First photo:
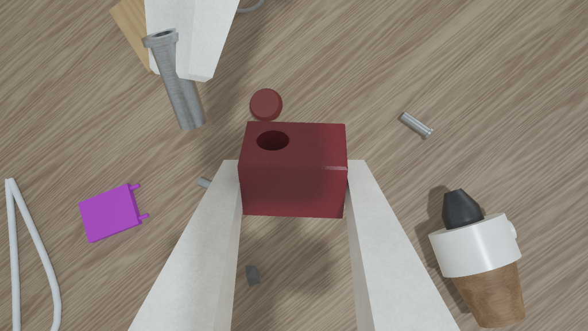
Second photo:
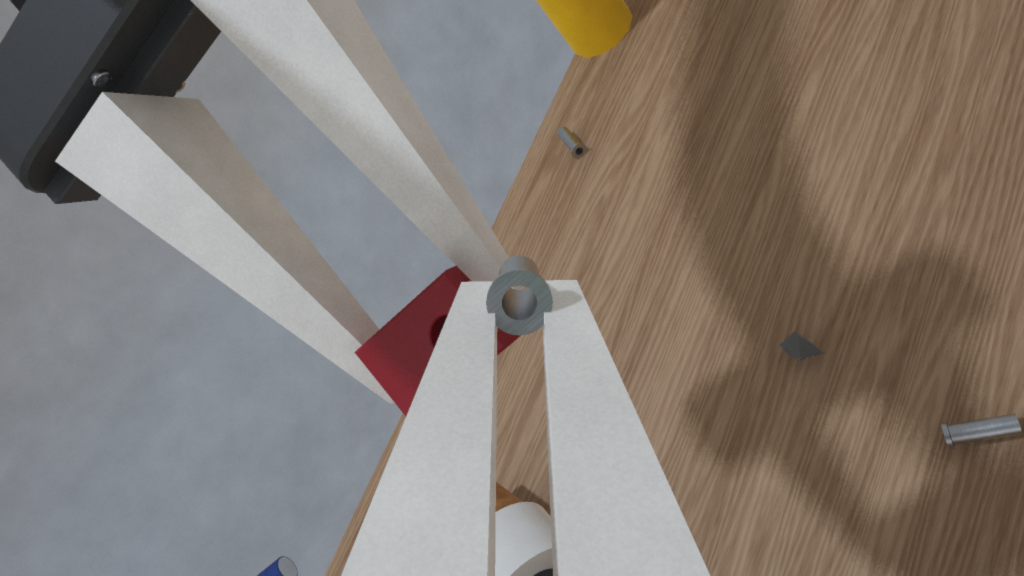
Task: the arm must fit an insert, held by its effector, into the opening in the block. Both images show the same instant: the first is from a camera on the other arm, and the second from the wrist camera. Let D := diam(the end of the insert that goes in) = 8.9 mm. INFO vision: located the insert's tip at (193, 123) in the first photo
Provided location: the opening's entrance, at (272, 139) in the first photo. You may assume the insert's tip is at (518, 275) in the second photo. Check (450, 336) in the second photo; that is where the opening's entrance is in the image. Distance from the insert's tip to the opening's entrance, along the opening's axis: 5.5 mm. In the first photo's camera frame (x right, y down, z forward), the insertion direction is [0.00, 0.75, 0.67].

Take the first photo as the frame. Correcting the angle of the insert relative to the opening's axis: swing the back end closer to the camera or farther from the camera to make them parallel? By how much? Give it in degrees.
Closer, 14°
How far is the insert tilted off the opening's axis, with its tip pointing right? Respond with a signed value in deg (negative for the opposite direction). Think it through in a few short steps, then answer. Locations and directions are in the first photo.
Tip at (193, 123)
20 mm back along its center line: (172, 61)
If it were straight, that would be at (182, 65)
The difference has a component of 11.5 px left
At about 3.59 px/mm, that's 11.5 / 3.59 = 3.2 mm
Its back end leans asin(3.2 / 20) = 9° that way, so its tip points right
Answer: 9
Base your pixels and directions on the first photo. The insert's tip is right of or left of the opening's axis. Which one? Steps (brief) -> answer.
Tip at (193, 123), opening at (272, 139)
Gap along the axis ≈ 5.5 mm
Pushed straight in, it lands at (196, 137)
Its miss has a component of 75.6 px left
Scale that way ≈ 3.16 px/mm
Offset = 75.6 / 3.16 = 23.9 mm
Answer: Left
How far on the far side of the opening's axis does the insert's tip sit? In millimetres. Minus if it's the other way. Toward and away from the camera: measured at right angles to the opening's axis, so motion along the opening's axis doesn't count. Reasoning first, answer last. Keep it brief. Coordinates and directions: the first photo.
The first photo: tip at (193, 123), opening at (272, 139)
The second photo: tip at (518, 275), opening at (450, 336)
Let g be the gap along the axis, d the offset away from the first photo's camera, and s the offset to the right in the first photo
s ≈ -23.9 mm
In the first photo it looks 5.9 mm out along the axis: 0.78 g + 0.62 d + 0.07 s = 5.9
In the second photo it looks -3.0 mm across the axis (down is positive): 0.94 d + 0.34 s = -3.0
Solving: g = 5.4 mm, d = 5.5 mm
Answer: 5.5
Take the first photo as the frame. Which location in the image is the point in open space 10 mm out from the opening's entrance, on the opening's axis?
(271, 113)
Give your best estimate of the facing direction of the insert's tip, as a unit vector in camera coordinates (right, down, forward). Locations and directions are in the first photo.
[0.20, 0.85, 0.49]
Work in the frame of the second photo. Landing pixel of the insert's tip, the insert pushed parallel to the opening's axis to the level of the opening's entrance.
(525, 271)
